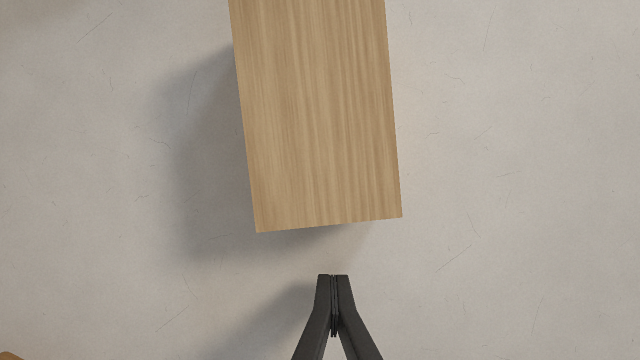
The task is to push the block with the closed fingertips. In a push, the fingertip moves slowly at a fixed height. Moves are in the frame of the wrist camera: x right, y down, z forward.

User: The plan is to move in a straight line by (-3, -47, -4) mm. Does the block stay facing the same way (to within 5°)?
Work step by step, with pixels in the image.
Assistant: The push goes from (332, 285) to (326, 192).
In the image, it goes mostly up.
The center of mass is at (317, 117).
The push's line passes through the center of mass.
Pushing up, through the center of mass, slides it with almost no turn.
Answer: Yes.

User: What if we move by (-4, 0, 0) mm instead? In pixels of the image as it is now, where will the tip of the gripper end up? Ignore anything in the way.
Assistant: (323, 285)

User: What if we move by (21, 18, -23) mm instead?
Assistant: (383, 346)
